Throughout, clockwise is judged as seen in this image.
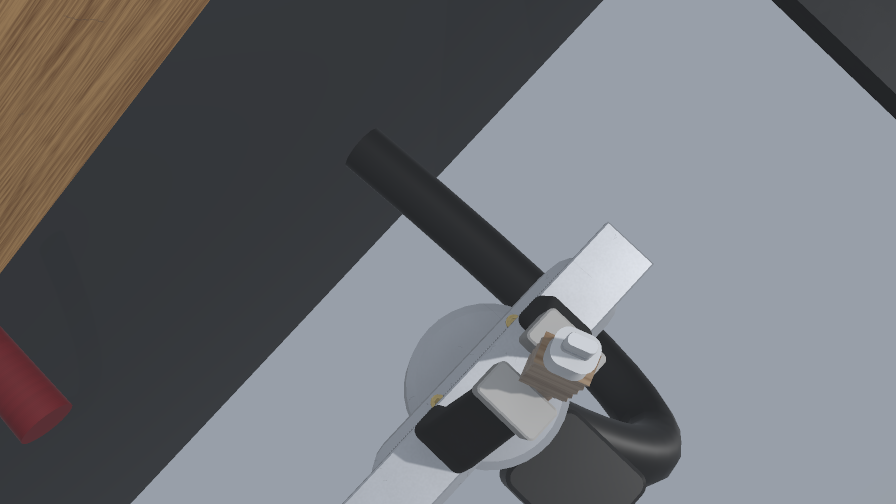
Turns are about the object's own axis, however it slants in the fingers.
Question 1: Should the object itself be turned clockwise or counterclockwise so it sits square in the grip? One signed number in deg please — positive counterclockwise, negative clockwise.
-19
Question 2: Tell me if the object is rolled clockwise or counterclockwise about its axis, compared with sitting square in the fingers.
counterclockwise
